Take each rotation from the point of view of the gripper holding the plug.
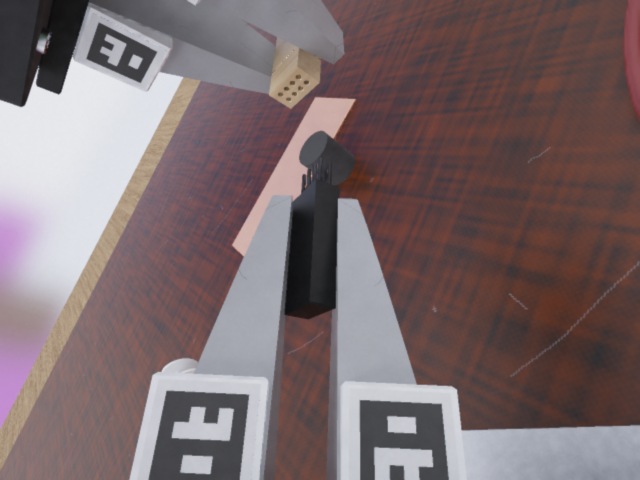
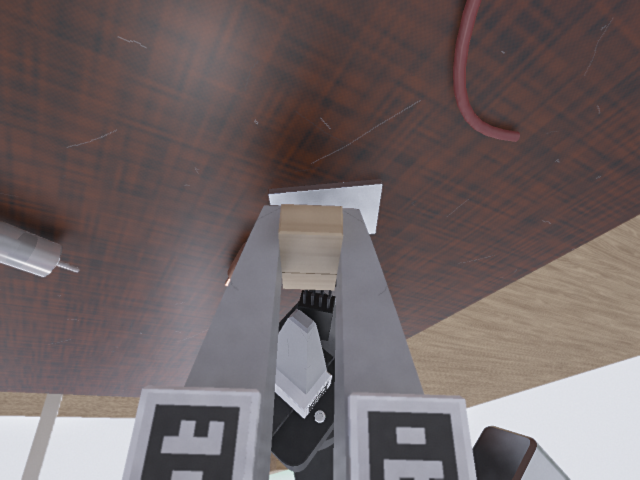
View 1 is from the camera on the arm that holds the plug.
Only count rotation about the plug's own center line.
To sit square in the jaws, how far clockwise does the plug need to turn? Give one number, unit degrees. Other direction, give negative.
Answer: -28
